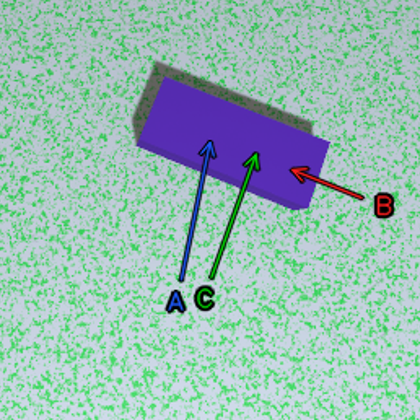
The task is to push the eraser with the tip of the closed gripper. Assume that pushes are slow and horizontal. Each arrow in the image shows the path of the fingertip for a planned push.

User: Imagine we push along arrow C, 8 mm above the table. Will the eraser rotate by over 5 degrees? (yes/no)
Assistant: yes
